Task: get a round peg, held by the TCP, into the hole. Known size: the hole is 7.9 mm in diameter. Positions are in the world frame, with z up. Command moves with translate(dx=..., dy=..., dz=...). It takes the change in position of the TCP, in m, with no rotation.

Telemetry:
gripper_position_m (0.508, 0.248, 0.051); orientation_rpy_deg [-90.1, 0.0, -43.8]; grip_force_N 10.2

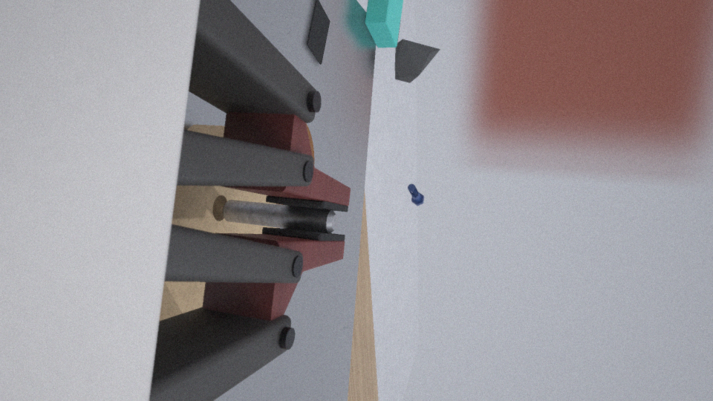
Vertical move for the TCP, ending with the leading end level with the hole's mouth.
translate(dx=0.000, dy=0.000, dz=-0.002)

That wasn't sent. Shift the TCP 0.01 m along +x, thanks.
translate(dx=0.010, dy=0.000, dz=0.000)

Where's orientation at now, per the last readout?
[-90.1, 0.0, -43.8]
